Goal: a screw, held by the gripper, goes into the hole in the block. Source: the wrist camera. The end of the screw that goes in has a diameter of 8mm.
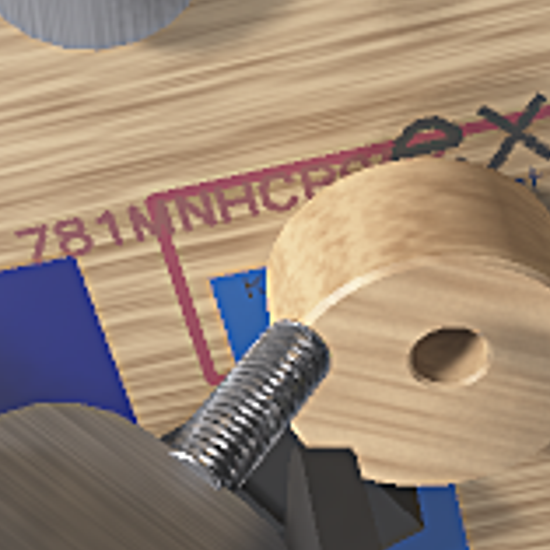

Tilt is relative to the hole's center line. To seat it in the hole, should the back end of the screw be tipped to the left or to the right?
right
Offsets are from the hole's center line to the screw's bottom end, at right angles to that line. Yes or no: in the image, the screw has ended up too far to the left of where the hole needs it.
Yes
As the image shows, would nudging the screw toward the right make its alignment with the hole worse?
No
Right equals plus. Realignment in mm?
15.9 mm
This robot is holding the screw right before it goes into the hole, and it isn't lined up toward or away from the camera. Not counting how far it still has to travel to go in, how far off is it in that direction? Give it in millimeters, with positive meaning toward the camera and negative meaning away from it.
+19.0 mm
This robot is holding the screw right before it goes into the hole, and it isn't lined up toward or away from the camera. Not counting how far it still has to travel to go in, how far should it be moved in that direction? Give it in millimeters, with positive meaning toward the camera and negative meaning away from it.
-19.0 mm
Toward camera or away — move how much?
19.0 mm away from the camera.
